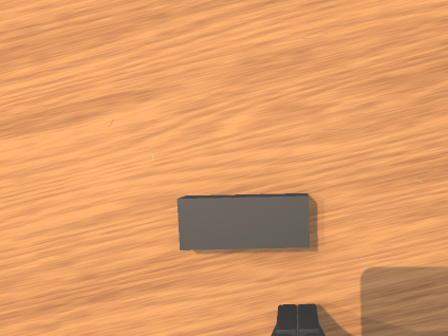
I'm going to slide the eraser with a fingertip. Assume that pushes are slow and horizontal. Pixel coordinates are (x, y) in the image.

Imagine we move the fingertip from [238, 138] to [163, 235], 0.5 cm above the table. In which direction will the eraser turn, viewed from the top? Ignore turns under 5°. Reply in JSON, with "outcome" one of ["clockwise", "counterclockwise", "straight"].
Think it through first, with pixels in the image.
In the image, it goes mostly down.
The center of mass is at [245, 220].
The push's line passes left of the center of mass.
Pushing down, left of the center of mass, turns it counterclockwise.
Answer: {"outcome": "counterclockwise"}
